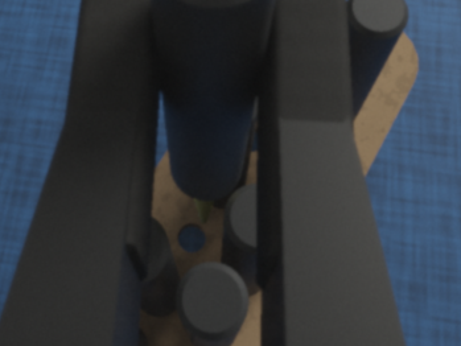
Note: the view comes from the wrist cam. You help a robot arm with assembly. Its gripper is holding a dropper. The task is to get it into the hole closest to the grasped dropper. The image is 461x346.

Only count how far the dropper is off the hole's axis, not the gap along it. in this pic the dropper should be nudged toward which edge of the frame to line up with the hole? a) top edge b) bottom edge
a
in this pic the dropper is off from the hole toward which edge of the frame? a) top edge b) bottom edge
b
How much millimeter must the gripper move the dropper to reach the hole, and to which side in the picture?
3.0 mm to the left
